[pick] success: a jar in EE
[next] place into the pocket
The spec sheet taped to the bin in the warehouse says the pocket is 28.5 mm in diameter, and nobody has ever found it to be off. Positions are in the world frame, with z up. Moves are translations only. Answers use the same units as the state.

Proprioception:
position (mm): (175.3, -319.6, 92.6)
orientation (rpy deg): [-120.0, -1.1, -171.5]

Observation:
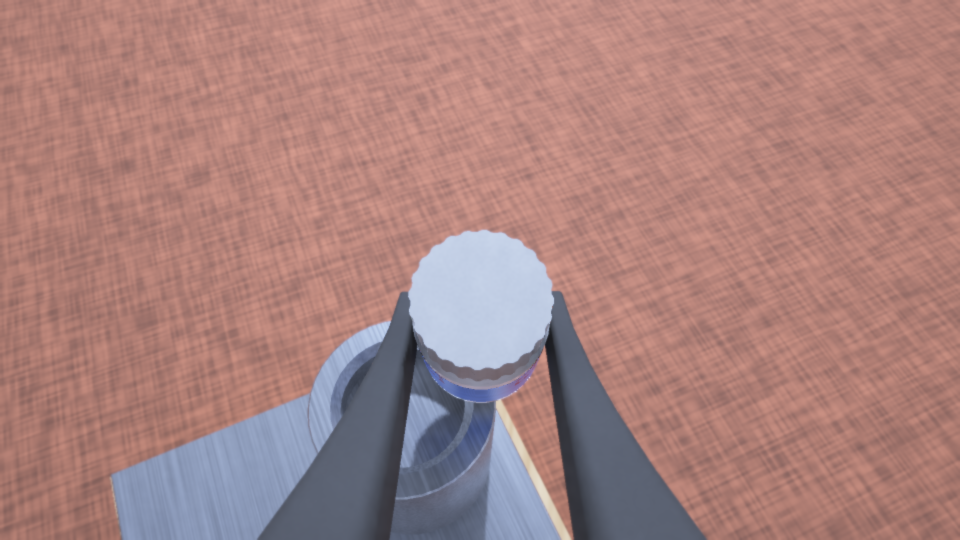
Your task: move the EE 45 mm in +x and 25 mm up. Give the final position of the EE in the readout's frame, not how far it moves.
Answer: (220.3, -319.6, 117.6)
